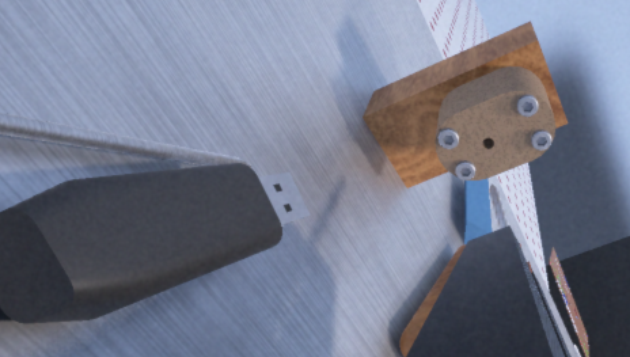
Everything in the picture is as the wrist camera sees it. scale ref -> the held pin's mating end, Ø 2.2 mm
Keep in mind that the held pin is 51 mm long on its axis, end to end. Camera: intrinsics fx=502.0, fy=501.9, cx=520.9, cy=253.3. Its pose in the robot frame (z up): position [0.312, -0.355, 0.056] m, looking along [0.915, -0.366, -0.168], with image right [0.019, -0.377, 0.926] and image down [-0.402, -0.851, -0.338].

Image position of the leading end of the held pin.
[491, 184]
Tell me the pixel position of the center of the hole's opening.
[488, 143]
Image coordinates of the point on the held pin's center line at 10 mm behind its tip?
[497, 204]
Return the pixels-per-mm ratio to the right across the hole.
3.6
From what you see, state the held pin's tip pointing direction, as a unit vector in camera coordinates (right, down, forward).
[-0.17, -0.56, 0.81]
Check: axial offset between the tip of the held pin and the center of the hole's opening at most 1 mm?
No
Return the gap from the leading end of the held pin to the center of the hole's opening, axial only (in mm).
21.7
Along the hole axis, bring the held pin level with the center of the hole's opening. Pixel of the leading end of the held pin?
[489, 145]
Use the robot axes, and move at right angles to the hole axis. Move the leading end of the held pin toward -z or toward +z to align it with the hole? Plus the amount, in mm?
0.0 mm
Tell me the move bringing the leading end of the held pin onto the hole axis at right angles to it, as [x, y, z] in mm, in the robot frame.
[-0.1, 0.5, 0.0]
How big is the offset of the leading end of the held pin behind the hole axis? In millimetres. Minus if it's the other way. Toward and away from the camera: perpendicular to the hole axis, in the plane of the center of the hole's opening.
0.5
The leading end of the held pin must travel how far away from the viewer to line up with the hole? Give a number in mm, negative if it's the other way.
-0.5
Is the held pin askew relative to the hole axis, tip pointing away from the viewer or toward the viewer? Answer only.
Away
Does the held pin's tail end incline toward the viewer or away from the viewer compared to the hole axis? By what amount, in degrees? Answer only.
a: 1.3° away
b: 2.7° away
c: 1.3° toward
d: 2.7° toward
d
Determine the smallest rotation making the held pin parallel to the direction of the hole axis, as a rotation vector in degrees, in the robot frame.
[2, -6, 1]
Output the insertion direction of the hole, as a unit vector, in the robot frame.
[0.97, 0.26, 0.00]
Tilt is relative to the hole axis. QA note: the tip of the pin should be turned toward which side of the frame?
Right
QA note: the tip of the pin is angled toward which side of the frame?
Left
